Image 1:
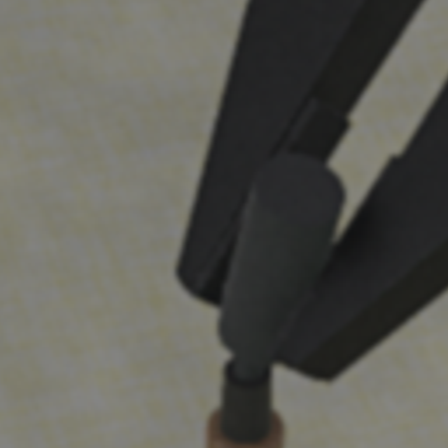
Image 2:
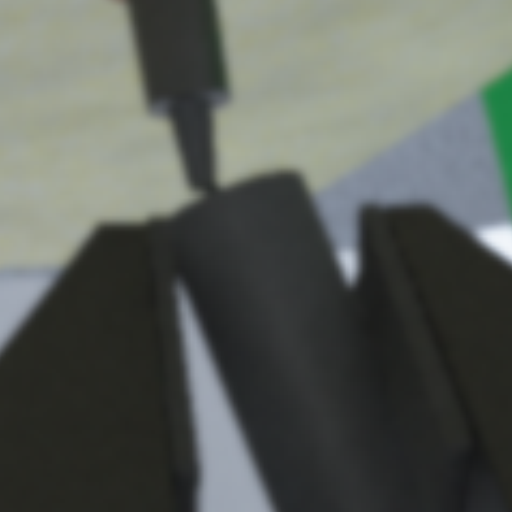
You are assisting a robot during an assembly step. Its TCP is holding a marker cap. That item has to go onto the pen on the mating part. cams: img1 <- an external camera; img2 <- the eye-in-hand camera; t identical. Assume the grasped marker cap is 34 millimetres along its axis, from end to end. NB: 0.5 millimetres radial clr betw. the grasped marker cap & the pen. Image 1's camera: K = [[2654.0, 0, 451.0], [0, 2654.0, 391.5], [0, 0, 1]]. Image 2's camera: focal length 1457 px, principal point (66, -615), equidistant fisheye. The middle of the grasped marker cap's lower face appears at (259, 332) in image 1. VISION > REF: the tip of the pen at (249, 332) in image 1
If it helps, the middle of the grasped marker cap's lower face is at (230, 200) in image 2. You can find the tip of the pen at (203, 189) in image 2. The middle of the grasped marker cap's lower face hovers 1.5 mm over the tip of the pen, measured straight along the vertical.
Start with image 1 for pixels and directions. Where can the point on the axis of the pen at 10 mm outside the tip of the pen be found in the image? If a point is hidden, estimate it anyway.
(251, 286)
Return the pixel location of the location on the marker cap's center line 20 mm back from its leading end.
(282, 252)
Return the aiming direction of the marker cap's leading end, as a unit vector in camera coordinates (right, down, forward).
[-0.23, 0.59, 0.78]
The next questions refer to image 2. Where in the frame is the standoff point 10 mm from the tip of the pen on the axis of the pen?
(221, 294)
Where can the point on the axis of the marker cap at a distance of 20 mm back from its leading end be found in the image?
(313, 398)
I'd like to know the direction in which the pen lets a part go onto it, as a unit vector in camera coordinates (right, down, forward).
[-0.12, -0.70, 0.71]
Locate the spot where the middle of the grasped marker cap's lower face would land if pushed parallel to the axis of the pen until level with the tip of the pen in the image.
(227, 185)
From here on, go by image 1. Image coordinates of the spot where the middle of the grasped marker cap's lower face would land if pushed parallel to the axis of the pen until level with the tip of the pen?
(259, 339)
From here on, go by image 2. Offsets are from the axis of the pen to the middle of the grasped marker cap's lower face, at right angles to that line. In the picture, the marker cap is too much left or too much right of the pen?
Too much right
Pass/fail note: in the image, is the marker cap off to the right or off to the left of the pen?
Off to the right
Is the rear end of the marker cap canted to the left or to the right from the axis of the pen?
Right
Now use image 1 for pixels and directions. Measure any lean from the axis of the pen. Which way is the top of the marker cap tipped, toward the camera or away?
toward
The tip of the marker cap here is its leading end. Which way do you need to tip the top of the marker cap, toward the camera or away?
away
